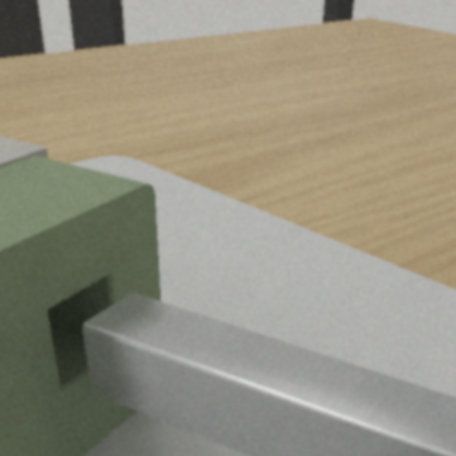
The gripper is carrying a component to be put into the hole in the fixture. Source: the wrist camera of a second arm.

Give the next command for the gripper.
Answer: It's lined up and straight, so push it straight in.
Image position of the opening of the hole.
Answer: (86, 331)
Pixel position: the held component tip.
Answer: (113, 343)
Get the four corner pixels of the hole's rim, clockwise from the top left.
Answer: (49, 310), (109, 276), (117, 350), (62, 387)
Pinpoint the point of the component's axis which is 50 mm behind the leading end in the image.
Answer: (293, 408)
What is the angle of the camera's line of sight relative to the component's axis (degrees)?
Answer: 55°
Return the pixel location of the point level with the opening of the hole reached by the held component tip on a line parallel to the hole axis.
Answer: (87, 333)
